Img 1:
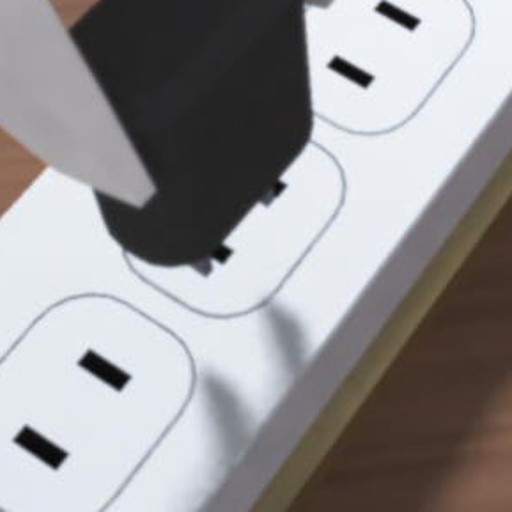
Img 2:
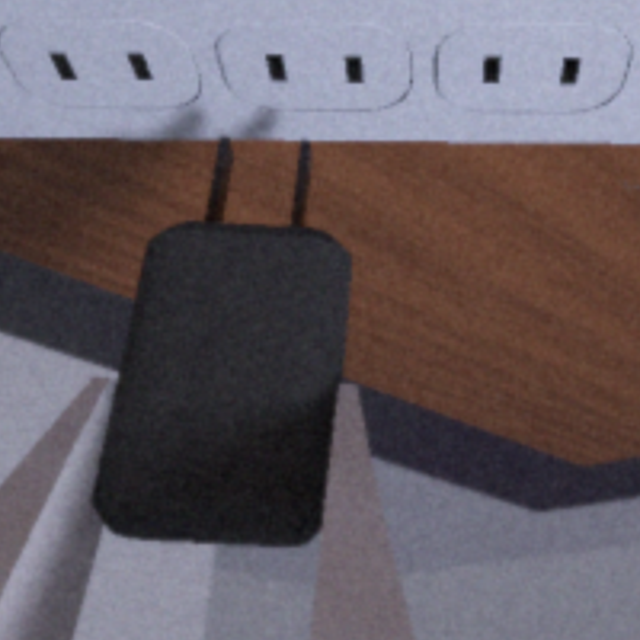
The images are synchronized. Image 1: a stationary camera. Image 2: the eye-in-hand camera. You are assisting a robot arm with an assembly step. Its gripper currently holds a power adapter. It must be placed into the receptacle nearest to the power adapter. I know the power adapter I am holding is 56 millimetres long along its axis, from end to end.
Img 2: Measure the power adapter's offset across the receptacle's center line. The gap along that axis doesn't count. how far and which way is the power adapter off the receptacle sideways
6.2 mm left
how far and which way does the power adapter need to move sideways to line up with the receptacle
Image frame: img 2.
6.2 mm right
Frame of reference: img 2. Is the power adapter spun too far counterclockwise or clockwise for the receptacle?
Clockwise
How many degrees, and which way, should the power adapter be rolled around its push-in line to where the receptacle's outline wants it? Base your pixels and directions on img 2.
3° counterclockwise.
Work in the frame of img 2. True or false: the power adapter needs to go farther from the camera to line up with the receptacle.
False
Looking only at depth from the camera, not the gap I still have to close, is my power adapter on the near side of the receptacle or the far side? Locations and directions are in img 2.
It's on the far side.
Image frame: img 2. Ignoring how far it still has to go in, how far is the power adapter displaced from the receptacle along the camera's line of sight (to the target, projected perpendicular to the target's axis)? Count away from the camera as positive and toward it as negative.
+5.9 mm
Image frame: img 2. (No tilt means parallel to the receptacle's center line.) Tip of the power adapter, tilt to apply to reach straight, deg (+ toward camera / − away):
-2°
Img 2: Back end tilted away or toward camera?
away
